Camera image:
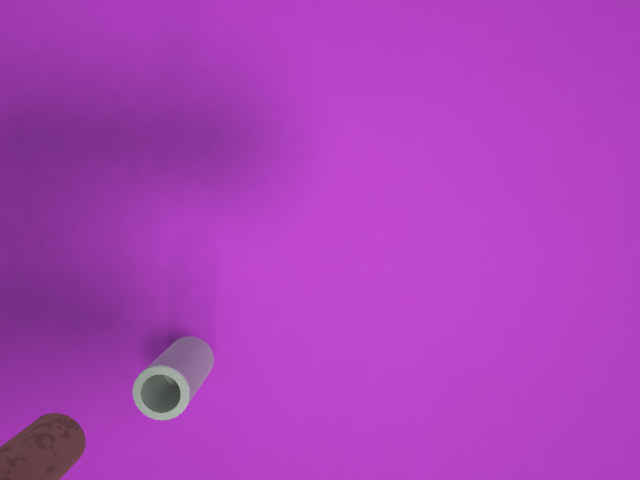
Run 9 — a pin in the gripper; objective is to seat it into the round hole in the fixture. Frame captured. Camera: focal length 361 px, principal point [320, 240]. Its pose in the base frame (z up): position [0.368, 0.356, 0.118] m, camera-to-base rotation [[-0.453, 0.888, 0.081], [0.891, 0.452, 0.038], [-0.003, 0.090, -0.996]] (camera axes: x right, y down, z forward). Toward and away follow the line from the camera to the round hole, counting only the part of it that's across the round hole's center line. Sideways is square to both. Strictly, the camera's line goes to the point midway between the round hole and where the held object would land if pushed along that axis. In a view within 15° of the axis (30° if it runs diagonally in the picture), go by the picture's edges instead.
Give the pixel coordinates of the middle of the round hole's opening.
[160, 393]
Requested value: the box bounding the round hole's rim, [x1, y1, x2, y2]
[140, 374, 180, 412]
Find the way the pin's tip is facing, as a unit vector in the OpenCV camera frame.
[0.02, -0.11, 0.99]
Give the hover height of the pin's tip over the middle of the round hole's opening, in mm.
36 mm
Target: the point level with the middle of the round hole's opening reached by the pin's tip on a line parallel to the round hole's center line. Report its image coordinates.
[139, 368]
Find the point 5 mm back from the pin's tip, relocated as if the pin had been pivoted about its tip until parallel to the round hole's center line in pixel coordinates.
[39, 455]
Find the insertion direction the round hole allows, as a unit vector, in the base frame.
[0.00, 0.00, -1.00]
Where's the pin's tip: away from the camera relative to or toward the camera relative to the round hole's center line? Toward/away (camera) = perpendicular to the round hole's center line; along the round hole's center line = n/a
Toward
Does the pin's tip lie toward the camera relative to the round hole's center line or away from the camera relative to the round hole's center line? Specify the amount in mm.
Toward, 1 mm
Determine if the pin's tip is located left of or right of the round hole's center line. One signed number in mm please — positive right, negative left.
-11
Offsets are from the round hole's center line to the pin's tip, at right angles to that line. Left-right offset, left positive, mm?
11 mm
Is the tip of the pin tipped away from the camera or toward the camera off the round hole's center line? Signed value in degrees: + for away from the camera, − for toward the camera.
-1
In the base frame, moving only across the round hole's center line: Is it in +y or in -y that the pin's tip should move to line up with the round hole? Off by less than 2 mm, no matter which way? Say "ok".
+y
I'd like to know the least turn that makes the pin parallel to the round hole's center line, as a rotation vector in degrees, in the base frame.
[0, -1, 0]
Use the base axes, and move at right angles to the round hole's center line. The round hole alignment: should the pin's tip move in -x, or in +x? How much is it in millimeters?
+x, 5 mm
